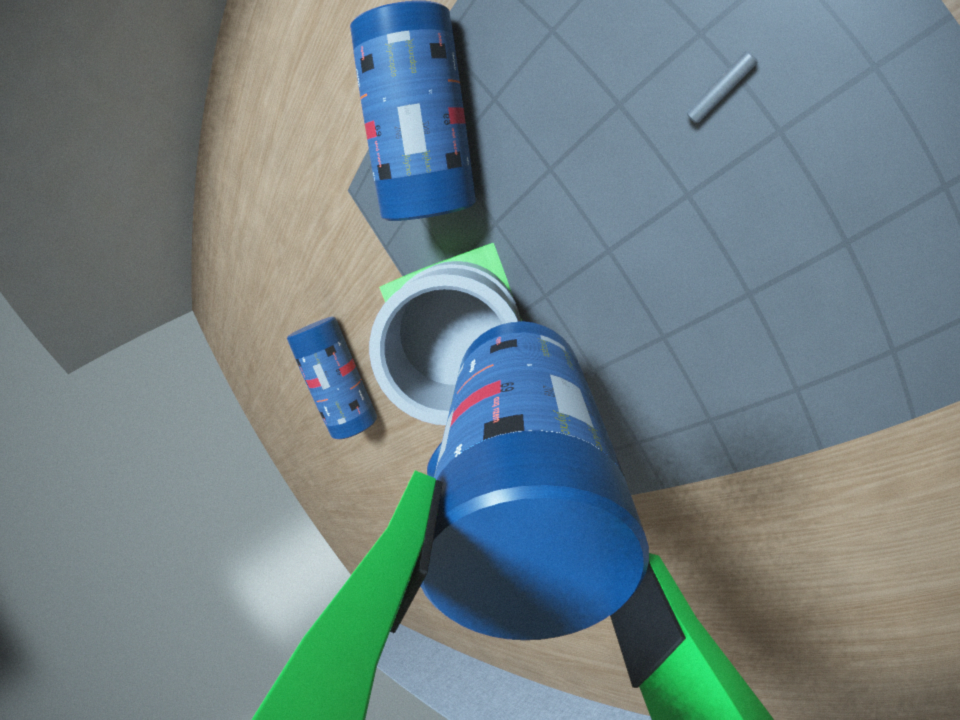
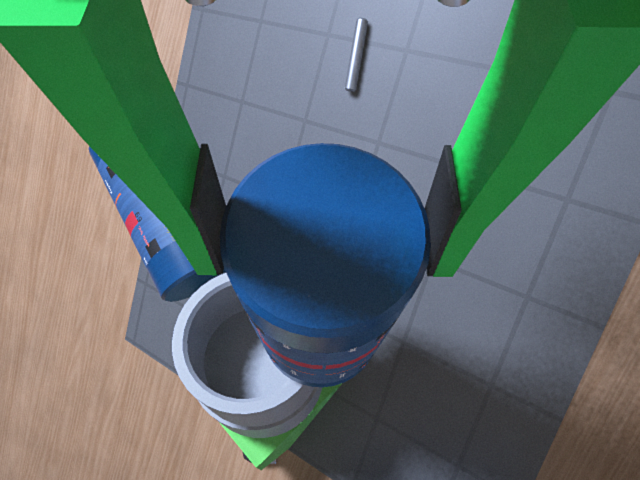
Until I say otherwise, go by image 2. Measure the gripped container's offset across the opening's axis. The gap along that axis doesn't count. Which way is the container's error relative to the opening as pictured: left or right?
Right
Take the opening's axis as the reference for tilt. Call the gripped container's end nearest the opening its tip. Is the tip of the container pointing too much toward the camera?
No
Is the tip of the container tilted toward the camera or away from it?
away
